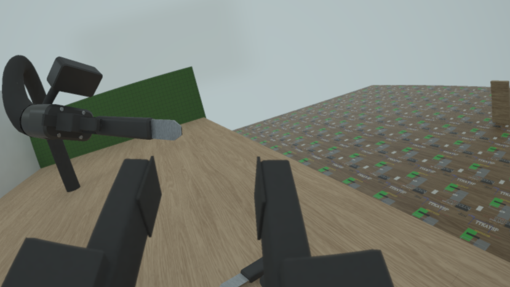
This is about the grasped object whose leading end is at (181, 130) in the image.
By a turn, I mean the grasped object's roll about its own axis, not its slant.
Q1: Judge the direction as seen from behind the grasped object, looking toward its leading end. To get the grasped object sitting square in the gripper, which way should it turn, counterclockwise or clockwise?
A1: Counterclockwise
